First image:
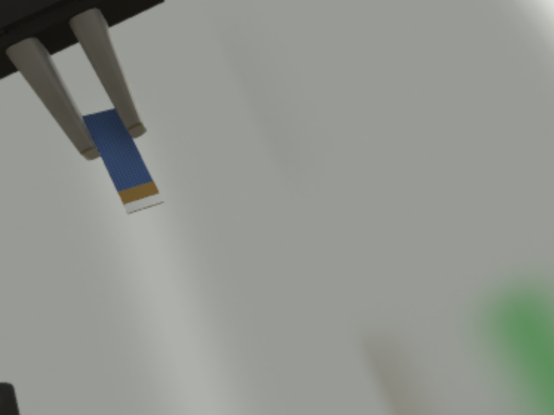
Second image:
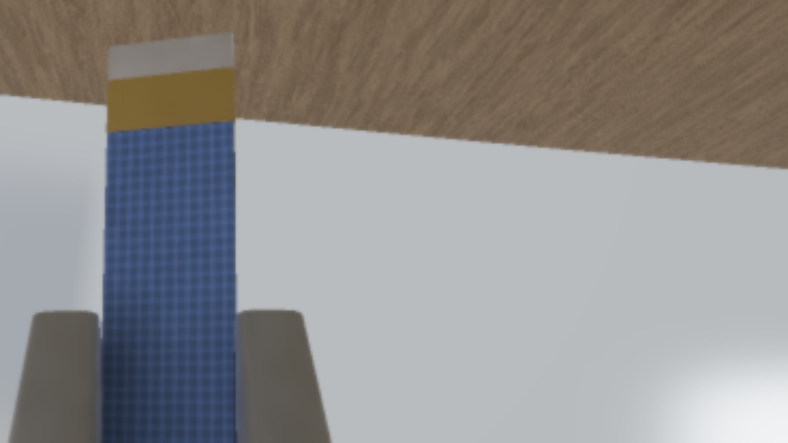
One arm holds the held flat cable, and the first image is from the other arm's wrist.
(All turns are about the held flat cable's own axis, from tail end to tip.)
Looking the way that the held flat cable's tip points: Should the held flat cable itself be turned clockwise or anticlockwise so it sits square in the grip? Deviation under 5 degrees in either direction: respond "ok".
Clockwise
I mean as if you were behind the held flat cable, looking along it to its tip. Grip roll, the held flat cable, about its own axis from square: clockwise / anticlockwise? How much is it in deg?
Anticlockwise, 19.7 degrees
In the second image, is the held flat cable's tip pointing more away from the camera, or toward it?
Away
